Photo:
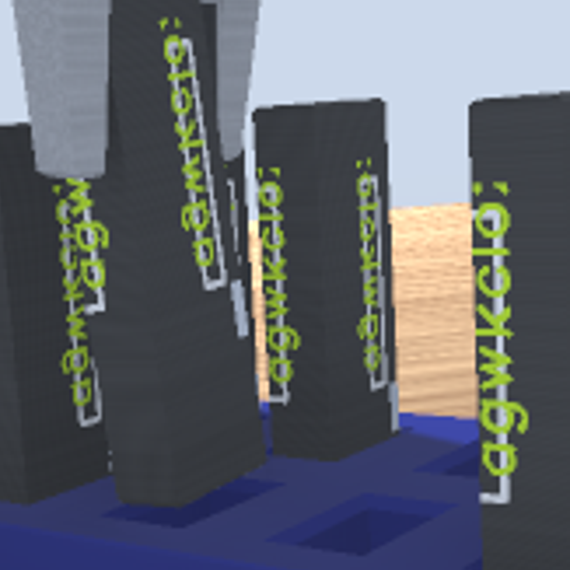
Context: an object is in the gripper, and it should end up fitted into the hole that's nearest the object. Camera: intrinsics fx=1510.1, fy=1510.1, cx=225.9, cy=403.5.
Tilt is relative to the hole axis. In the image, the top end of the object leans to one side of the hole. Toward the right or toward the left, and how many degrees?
Toward the left, 5°
